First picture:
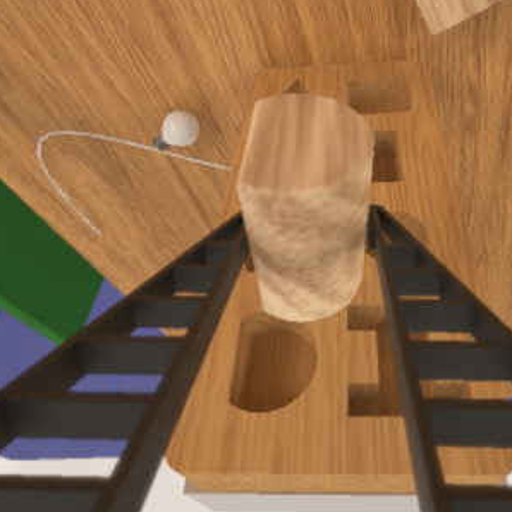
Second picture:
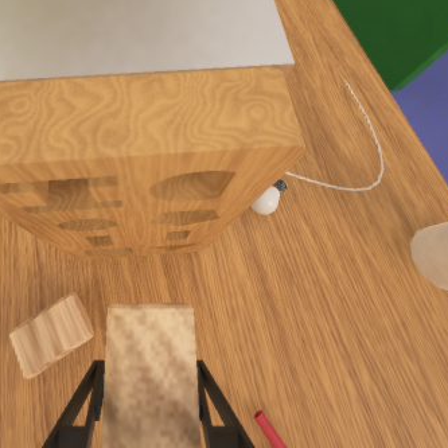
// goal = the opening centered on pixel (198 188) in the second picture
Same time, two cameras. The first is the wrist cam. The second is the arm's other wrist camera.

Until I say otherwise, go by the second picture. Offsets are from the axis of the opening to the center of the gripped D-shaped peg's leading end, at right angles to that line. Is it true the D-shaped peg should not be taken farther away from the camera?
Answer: Yes
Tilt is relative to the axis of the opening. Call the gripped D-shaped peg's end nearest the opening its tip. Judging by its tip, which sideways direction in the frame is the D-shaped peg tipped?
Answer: Right
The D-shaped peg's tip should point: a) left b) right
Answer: a
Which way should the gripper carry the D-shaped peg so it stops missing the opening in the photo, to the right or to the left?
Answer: It should carry it to the right.
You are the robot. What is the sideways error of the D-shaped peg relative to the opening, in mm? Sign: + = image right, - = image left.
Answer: -19.3 mm
